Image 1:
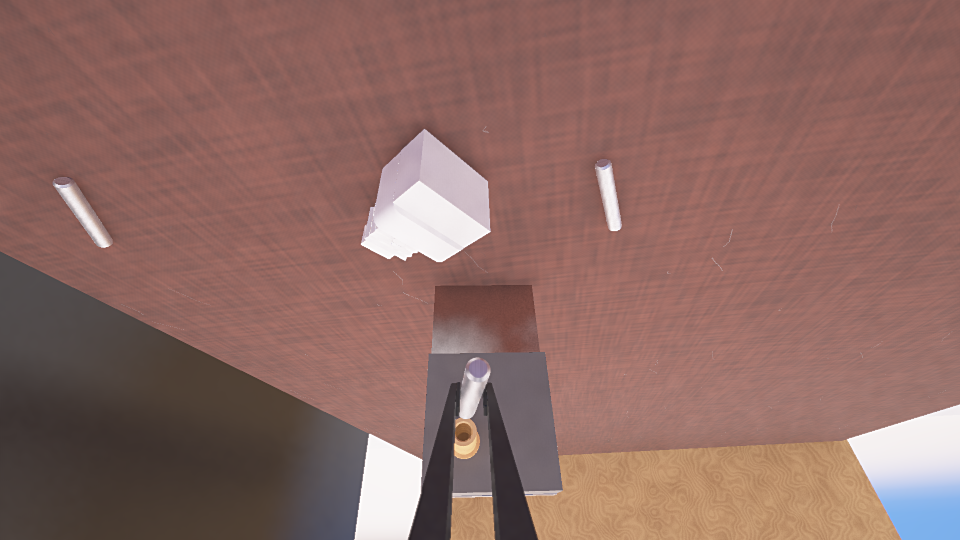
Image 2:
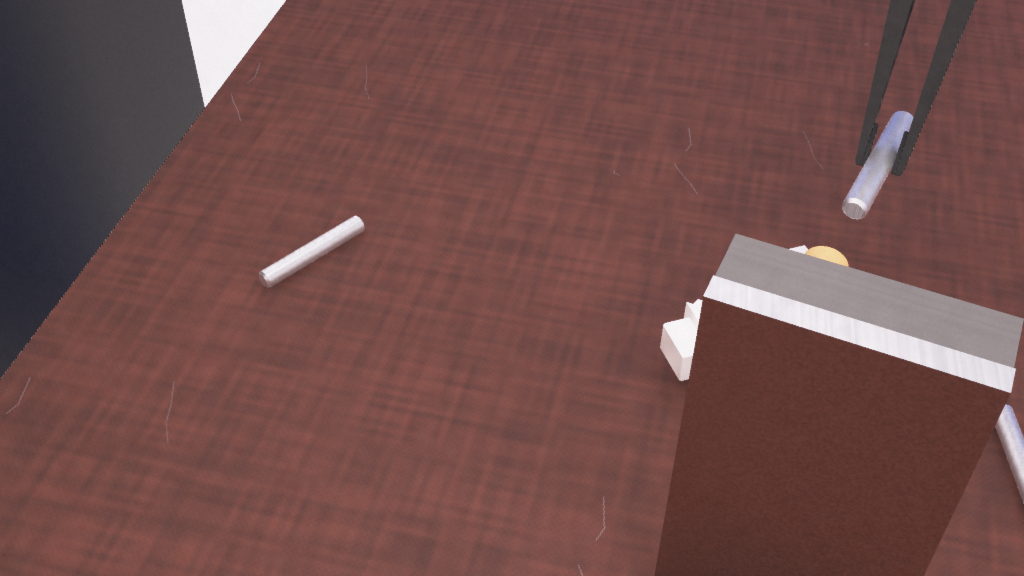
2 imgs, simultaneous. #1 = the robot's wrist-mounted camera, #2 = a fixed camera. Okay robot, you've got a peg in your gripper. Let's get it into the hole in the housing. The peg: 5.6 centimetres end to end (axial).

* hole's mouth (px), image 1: [463, 431]
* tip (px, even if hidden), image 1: [465, 409]
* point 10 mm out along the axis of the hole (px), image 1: [462, 427]
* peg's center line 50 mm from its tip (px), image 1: [476, 374]
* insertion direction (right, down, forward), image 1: [-0.02, 0.57, 0.82]
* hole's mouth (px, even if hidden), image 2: [825, 264]
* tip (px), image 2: [853, 210]
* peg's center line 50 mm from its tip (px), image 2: [898, 128]
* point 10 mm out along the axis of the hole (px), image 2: [833, 244]
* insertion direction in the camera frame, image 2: [-0.42, 0.63, -0.65]
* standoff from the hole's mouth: 32.4 mm
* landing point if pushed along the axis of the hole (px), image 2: [829, 272]
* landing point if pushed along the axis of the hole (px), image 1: [466, 426]

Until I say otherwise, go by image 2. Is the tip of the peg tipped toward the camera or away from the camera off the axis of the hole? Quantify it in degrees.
away, 2°

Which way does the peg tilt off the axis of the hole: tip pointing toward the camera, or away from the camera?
away

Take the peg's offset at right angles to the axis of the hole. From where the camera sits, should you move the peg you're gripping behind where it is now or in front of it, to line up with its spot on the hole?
In front

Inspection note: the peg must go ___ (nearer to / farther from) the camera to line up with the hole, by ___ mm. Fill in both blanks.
Nearer to, 2.5 mm

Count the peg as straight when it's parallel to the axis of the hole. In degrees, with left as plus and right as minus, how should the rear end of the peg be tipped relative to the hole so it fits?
+5°

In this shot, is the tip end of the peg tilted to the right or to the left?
It's tilted to the left.

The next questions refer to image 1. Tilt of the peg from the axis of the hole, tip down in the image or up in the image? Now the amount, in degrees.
up, 1°

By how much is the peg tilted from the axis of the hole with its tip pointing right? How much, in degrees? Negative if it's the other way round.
-5
